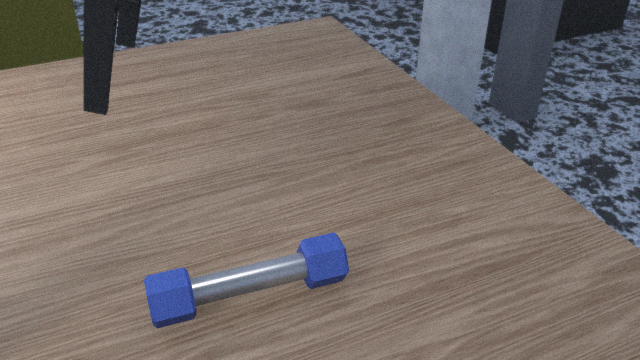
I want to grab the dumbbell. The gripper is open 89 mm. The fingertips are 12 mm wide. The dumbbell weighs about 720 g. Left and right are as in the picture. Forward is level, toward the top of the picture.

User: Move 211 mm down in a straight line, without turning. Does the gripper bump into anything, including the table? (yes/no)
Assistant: no
